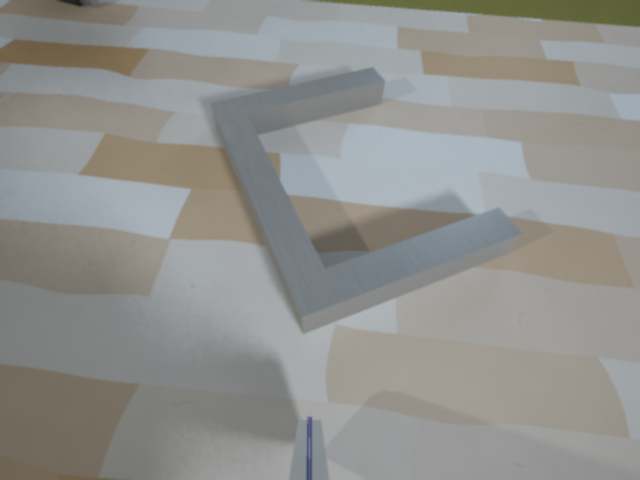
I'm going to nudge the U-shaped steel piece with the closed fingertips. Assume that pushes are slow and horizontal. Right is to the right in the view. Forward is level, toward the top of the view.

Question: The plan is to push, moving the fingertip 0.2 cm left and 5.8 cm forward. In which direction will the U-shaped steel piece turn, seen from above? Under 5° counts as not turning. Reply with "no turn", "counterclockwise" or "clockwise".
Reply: no turn

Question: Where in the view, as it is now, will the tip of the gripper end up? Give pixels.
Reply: (306, 275)

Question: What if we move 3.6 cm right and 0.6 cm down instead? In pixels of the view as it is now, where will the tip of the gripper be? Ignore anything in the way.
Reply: (421, 443)
